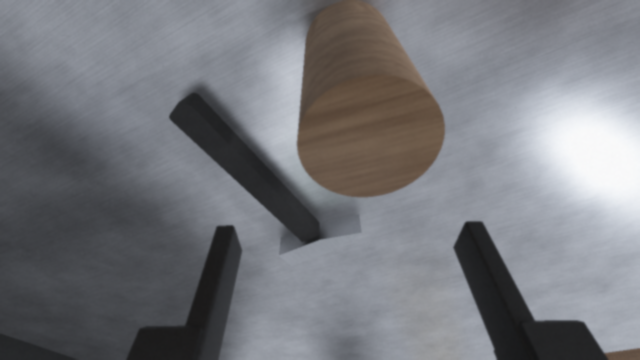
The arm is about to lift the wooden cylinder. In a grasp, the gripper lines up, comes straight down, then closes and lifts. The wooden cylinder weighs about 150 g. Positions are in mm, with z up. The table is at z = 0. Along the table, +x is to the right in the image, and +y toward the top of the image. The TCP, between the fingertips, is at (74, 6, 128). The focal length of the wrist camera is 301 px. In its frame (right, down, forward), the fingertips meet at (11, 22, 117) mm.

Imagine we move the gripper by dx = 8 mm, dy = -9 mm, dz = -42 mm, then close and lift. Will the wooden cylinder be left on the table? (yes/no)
yes
